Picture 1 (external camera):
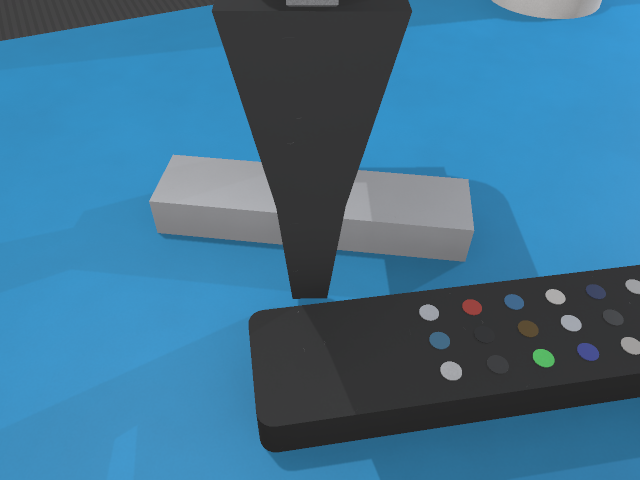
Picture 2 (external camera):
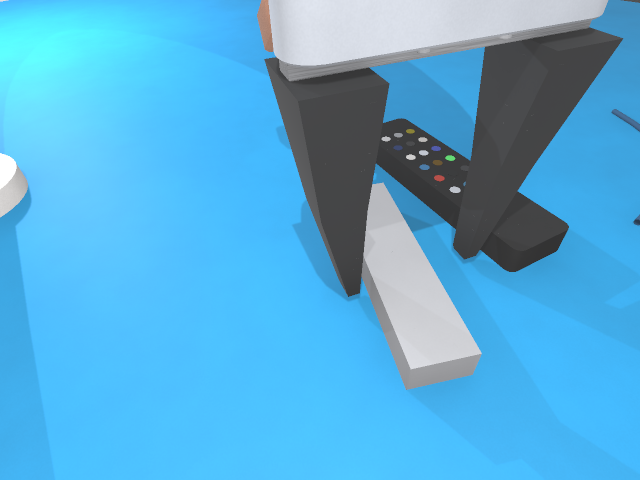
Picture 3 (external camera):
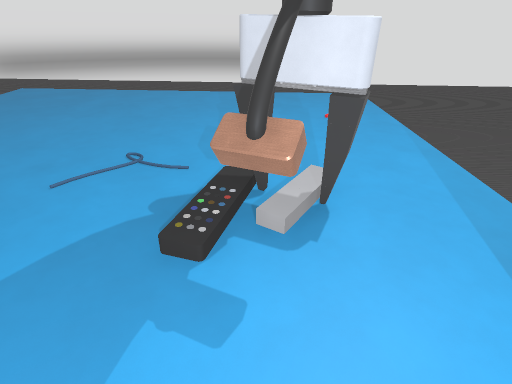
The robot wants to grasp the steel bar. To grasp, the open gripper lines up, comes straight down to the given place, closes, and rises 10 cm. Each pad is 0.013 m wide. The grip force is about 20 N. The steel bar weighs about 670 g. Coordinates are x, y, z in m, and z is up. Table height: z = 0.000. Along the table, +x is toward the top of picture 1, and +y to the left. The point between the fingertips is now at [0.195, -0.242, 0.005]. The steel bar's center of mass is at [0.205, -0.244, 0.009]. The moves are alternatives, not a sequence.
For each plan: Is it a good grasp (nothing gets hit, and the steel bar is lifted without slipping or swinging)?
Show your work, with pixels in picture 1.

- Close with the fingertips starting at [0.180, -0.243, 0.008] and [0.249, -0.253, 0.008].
Open fingertips: [308, 247] and [330, 150]
Their height above the table: 0.008 m
Way in: clear.
The fingers overlap it by 0.011 m from their tips.
Width at the pads: 0.033 m
Once gripped, the pads press on it head-on.
Weight: about 670 g
Center of mass: [313, 206], 0.002 m horizontally from the middle of where it's gripped
The pads can hold that.
Answer: Yes.

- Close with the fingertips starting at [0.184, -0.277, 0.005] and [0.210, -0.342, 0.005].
Open fingertips: [389, 247] and [523, 209]
Their height above the table: 0.005 m
Way in: a finger hits the steel bar at [392, 223].
Answer: No.

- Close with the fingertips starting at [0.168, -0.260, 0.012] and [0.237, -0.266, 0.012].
Open fingertips: [352, 263] and [359, 159]
Their height above the table: 0.012 m
Way in: clear.
The fingers overlap it by 0.007 m from their tips.
Width at the pads: 0.033 m
Once gripped, the pads press on it head-on.
Weight: about 670 g
Center of mass: [313, 206], 0.019 m horizontally from the middle of where it's gripped
The pads can hold that.
Answer: Yes.
